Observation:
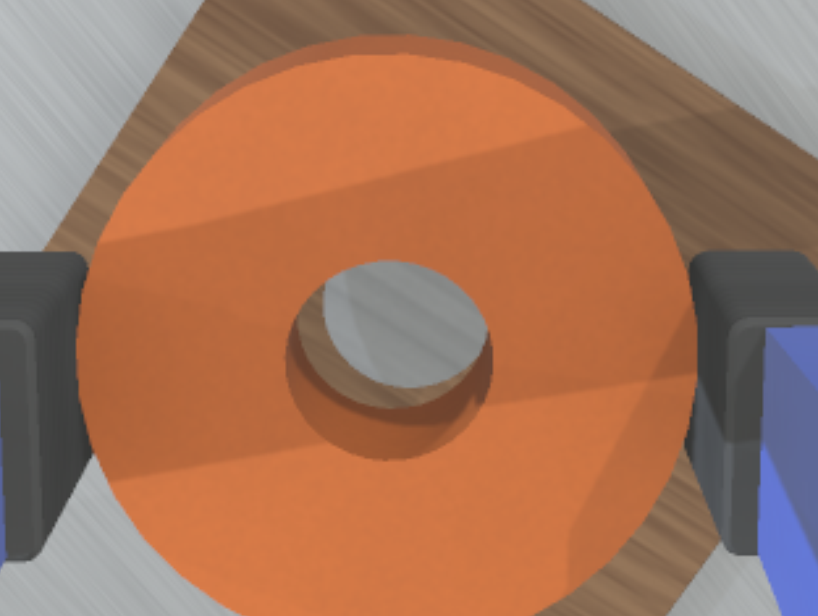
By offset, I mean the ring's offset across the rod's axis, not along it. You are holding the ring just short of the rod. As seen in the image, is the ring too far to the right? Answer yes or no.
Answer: No

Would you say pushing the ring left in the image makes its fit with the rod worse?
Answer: Yes

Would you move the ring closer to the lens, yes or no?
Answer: No

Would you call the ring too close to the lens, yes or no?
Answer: Yes

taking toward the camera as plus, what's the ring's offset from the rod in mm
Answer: +1.3 mm
